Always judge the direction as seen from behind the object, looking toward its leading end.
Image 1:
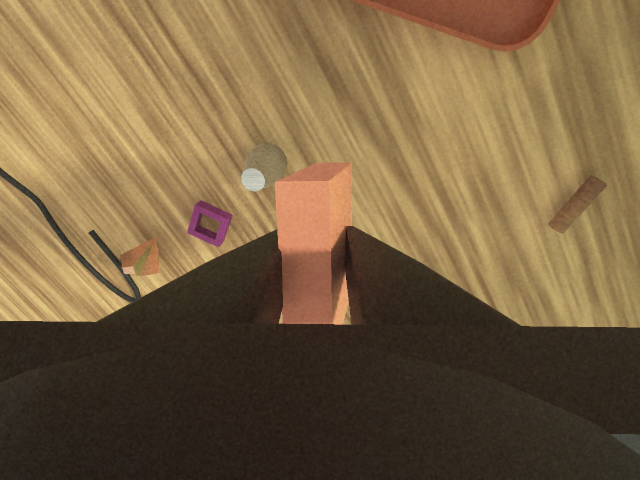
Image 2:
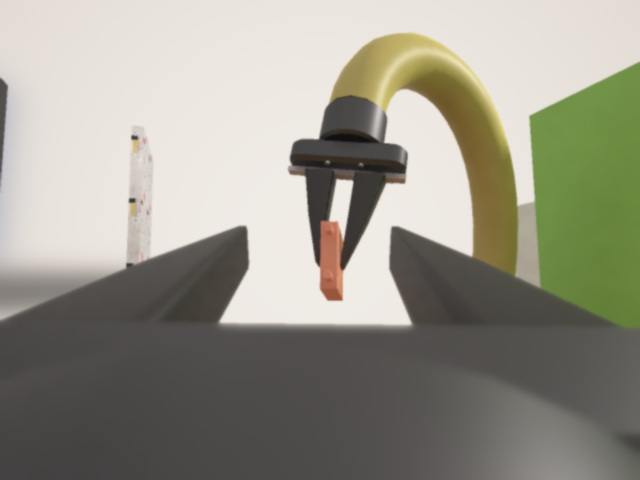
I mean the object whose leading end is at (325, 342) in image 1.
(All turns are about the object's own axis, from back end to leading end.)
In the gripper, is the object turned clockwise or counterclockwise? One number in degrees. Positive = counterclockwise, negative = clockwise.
-9
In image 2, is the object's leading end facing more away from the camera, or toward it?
Toward
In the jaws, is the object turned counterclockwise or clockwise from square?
Clockwise
